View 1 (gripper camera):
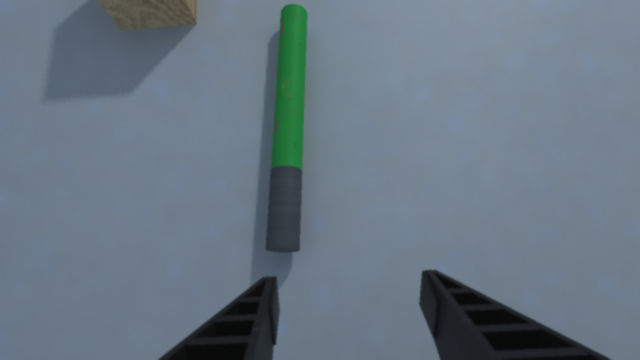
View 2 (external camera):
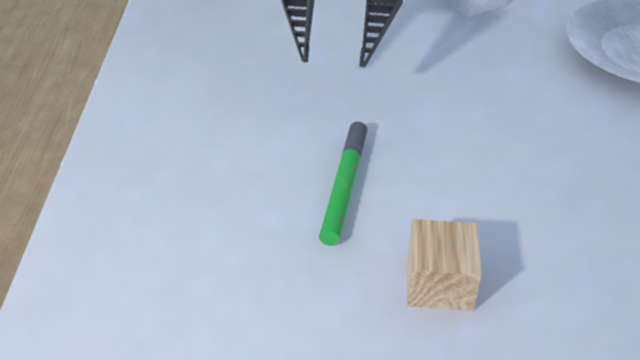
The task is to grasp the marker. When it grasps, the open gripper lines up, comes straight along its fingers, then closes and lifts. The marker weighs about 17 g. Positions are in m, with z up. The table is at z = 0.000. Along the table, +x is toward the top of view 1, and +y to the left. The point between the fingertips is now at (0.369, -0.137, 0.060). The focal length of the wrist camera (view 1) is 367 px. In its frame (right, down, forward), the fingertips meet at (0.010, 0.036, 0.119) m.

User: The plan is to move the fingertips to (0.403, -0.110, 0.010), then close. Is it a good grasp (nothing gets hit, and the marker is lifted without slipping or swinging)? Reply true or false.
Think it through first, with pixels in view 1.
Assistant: Open fingertips: (234, 223) and (330, 219)
Their height above the table: 0.010 m
Way in: clear.
The fingers overlap it by 0.014 m from their tips.
Width at the pads: 0.016 m
Once gripped, the pads press on it about 5° from head-on.
Weight: about 17 g
Center of mass: (289, 119)
The pads can hold that.
Answer: true
